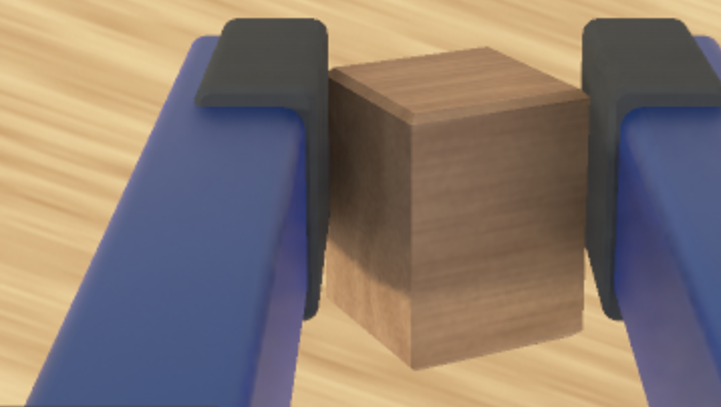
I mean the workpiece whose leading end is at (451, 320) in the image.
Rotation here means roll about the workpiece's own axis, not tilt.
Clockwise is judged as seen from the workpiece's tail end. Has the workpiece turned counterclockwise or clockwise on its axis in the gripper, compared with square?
Counterclockwise
